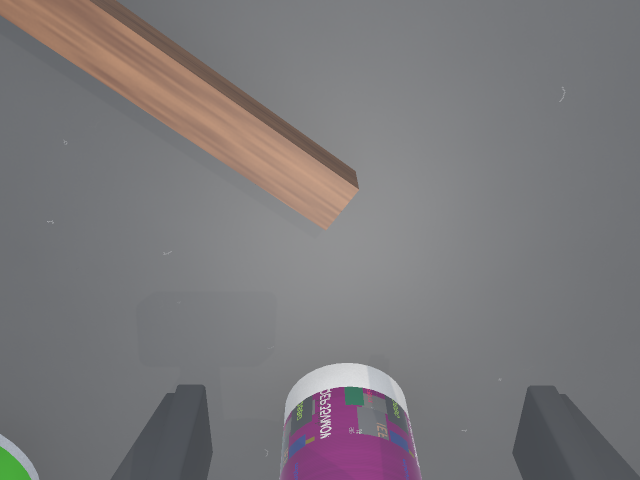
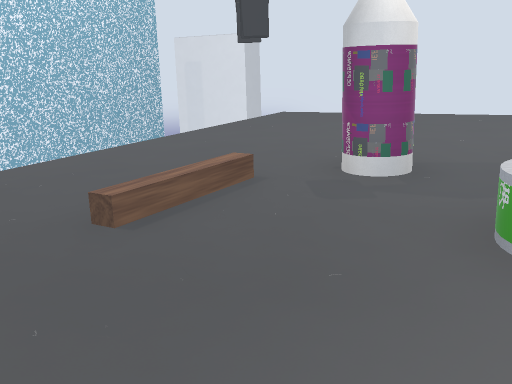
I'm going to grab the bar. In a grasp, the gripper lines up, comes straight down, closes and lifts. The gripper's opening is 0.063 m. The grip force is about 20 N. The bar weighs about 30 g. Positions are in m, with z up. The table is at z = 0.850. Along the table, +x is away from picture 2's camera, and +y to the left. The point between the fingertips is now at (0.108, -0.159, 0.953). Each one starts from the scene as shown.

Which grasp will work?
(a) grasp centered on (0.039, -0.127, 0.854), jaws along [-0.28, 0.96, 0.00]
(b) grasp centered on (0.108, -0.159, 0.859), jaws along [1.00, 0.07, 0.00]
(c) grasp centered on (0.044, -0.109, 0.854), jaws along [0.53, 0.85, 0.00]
(c)
